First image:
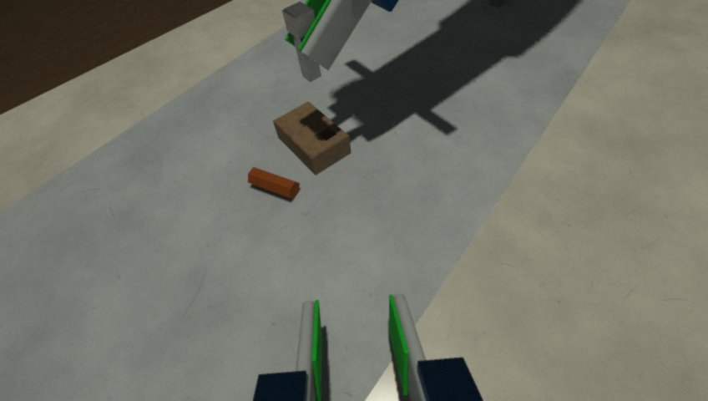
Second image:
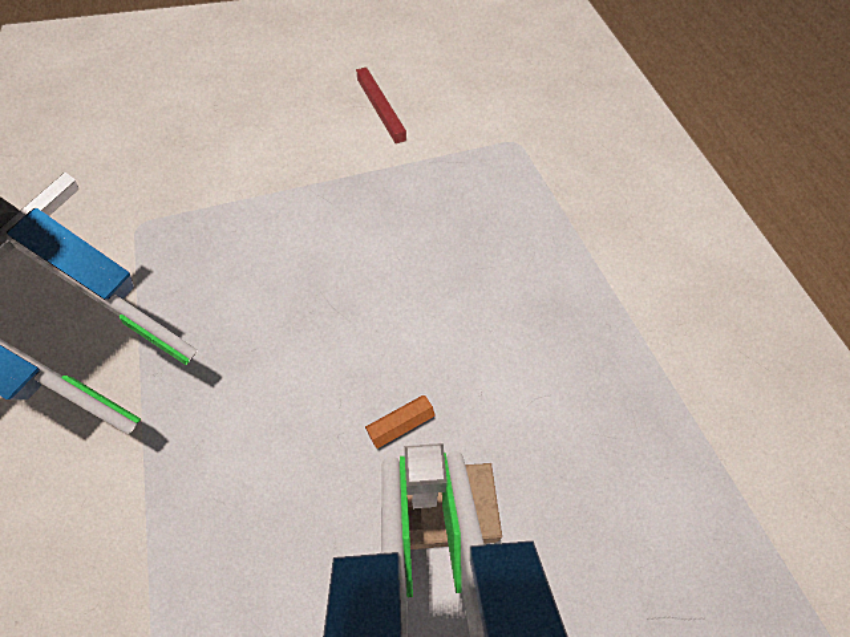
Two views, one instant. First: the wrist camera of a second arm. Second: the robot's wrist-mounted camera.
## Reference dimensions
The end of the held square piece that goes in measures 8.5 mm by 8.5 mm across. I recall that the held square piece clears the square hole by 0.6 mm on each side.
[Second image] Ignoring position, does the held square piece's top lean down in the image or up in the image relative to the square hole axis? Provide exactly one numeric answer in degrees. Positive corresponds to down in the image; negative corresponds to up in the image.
-1
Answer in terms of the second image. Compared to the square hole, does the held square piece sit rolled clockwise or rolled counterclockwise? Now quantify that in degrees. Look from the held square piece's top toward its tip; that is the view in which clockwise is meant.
0°
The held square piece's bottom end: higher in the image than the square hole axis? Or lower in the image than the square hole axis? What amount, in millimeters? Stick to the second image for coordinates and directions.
Higher, 1 mm
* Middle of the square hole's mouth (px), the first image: x=327, y=133
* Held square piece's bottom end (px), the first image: x=311, y=76
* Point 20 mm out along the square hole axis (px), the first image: x=323, y=111
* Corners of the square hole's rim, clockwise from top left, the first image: x=317, y=133, x=328, y=126, x=336, y=133, x=325, y=140
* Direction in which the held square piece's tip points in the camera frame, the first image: [0.09, 0.57, 0.82]
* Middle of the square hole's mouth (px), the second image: x=410, y=518
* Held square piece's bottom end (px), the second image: x=423, y=495
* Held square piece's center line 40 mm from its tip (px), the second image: x=425, y=464
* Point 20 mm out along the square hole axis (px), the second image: x=409, y=510
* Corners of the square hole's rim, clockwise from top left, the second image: x=398, y=507, x=420, y=506, x=422, y=529, x=400, y=531
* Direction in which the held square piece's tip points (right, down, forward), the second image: [-0.01, 0.53, 0.85]
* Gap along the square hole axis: 44 mm
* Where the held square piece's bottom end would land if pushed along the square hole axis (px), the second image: x=422, y=516
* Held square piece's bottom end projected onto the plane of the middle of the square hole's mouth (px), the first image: x=322, y=129
